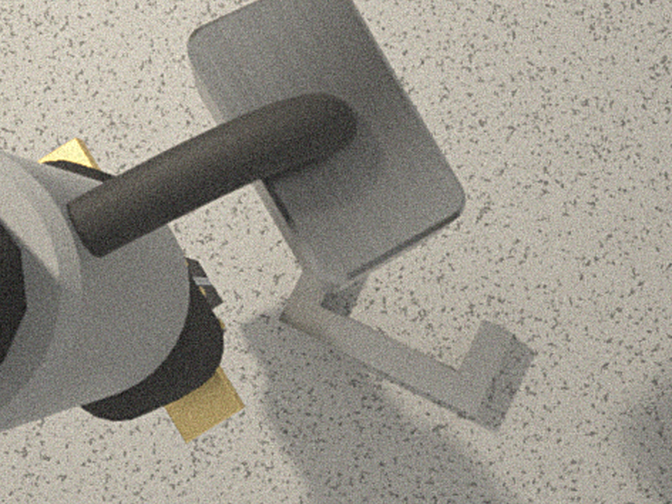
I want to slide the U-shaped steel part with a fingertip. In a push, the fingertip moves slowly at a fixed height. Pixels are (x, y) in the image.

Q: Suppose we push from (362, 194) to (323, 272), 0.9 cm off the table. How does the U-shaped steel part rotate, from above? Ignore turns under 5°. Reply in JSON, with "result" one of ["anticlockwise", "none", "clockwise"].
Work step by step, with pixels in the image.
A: In the image, it goes mostly down.
The center of mass is at (391, 338).
The push's line passes left of the center of mass.
Pushing down, left of the center of mass, turns it counterclockwise.
Answer: {"result": "anticlockwise"}
